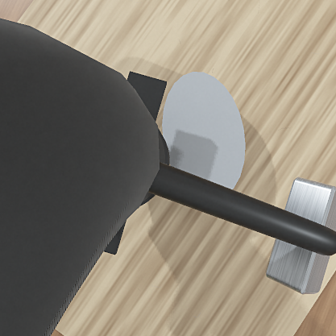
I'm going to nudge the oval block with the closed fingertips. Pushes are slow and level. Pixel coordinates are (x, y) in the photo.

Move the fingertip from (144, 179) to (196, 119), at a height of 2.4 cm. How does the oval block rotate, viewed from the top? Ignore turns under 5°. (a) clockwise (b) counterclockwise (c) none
a
